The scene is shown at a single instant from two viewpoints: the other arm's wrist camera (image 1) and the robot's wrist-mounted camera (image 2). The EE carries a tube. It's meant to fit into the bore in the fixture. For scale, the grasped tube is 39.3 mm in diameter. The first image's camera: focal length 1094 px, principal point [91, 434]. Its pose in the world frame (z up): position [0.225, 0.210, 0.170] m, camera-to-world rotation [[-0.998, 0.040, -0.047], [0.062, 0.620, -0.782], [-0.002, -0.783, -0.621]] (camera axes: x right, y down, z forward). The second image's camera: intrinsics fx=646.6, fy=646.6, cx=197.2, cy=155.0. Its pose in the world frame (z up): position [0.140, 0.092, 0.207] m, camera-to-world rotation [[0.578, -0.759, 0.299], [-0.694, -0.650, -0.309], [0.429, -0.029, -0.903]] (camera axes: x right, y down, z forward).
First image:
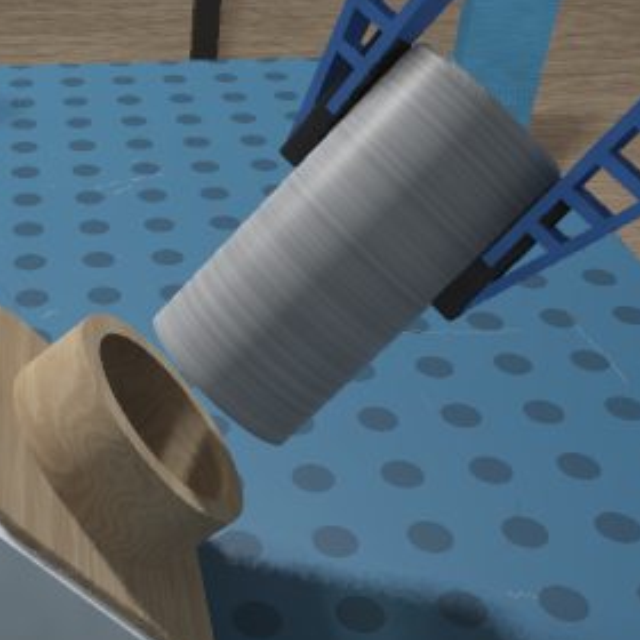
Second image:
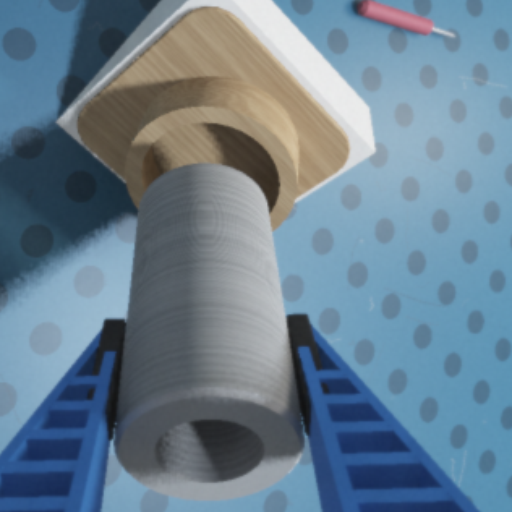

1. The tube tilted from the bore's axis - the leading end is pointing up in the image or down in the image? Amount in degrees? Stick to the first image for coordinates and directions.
9° down
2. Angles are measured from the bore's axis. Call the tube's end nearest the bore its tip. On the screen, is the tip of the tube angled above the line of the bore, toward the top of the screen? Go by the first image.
No
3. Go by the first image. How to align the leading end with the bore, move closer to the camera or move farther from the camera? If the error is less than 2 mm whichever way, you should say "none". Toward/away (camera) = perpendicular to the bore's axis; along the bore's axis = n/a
Closer
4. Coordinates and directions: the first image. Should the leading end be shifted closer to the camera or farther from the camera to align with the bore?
Closer
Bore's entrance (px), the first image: [166, 414]
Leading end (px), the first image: [220, 379]
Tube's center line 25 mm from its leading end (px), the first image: [302, 296]
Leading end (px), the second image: [203, 216]
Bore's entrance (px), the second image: [209, 182]
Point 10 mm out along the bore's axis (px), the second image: [205, 201]
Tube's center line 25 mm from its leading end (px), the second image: [204, 275]
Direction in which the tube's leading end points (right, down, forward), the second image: [-0.01, -0.56, 0.83]
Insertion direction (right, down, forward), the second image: [0.15, -0.55, 0.82]
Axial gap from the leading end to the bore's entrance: 14.0 mm
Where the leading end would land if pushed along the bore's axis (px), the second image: [209, 189]
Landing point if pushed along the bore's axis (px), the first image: [170, 414]
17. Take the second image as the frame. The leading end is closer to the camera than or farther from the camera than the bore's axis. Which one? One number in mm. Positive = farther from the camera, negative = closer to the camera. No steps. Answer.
2.5
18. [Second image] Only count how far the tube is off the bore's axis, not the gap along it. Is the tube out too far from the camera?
Yes
